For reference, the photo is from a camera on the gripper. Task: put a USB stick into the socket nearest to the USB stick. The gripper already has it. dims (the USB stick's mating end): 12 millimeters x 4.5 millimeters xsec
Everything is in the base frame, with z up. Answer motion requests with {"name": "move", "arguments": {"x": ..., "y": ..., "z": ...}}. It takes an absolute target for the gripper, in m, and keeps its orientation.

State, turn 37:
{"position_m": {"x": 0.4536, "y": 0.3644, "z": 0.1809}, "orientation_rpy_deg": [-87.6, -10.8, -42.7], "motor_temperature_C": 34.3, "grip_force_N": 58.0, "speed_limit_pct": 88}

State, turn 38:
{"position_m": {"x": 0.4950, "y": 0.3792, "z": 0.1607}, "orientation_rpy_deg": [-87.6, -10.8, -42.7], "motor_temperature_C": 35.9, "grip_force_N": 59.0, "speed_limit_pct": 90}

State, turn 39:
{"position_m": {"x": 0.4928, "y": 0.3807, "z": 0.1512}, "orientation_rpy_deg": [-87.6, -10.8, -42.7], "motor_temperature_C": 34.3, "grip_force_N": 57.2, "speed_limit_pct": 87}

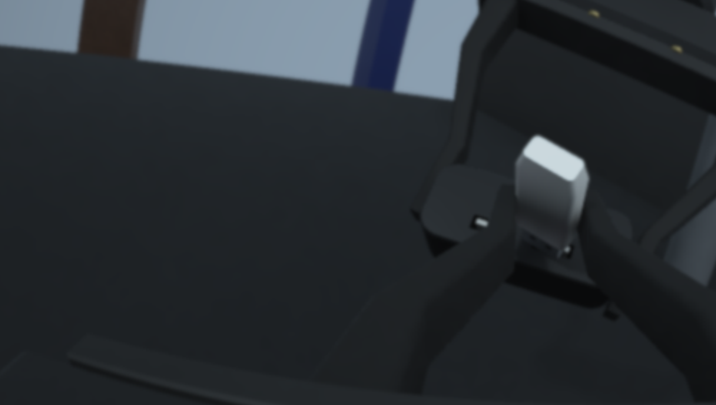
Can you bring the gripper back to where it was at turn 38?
{"name": "move", "arguments": {"x": 0.4950, "y": 0.3792, "z": 0.1607}}
